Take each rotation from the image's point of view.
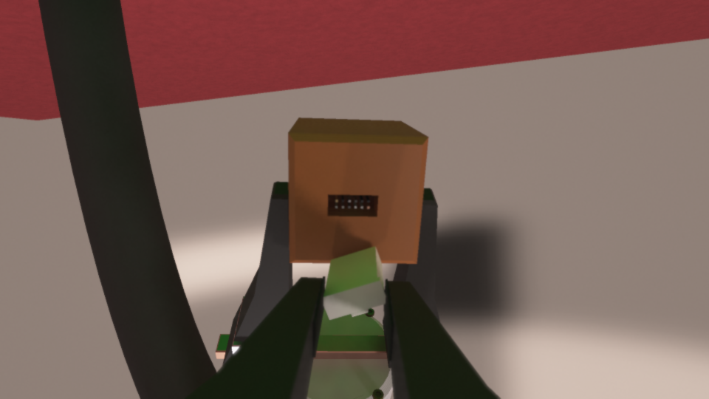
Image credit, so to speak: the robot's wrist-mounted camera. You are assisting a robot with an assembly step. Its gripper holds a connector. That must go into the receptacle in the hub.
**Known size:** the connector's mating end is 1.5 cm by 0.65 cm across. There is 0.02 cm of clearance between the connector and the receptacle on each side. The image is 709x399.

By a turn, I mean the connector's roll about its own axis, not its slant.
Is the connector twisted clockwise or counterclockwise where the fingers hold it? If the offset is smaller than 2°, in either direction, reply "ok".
counterclockwise

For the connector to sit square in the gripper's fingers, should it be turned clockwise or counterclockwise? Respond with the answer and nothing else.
clockwise

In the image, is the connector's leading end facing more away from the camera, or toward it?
away
